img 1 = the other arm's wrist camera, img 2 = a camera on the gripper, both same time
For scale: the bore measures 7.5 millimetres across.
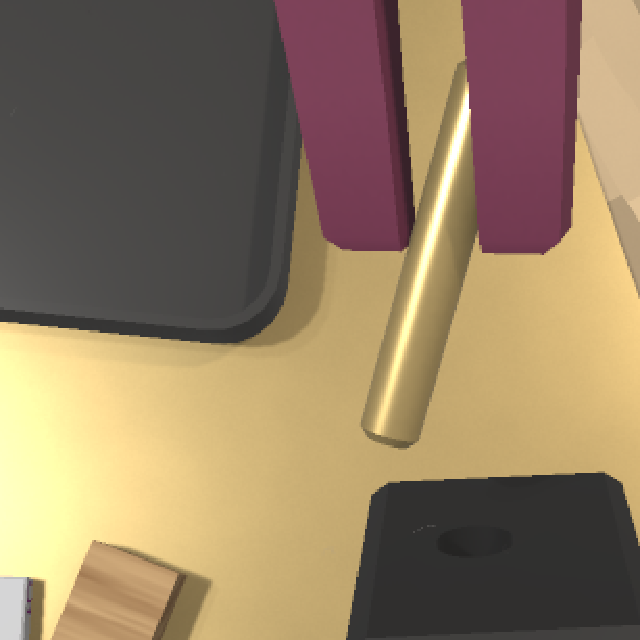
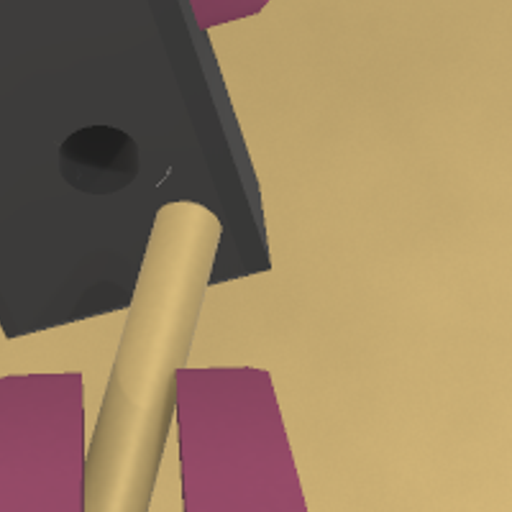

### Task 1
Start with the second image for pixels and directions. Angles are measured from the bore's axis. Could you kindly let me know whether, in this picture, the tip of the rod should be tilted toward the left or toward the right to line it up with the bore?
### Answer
The tip should be tilted toward the left.

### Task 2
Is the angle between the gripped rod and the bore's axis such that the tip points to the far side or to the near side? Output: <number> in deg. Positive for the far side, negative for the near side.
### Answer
-15

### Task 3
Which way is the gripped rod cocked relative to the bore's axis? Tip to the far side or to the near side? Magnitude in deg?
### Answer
15 deg to the near side

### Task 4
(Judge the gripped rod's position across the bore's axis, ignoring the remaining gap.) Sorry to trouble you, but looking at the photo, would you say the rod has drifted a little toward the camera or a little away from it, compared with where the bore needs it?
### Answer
toward
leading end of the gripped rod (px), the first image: (386, 441)
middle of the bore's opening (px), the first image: (474, 541)
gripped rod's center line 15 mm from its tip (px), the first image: (431, 281)
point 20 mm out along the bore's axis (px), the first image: (462, 332)
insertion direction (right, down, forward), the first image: [0.04, 0.91, 0.42]
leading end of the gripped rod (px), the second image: (190, 215)
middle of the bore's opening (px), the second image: (99, 160)
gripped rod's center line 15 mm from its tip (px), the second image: (150, 361)
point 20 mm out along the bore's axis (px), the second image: (103, 305)
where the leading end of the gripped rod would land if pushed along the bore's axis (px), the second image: (184, 148)
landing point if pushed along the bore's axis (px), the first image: (394, 539)

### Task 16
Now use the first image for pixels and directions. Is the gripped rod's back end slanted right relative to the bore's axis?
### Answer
yes

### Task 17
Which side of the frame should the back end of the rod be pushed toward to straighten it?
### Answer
Left
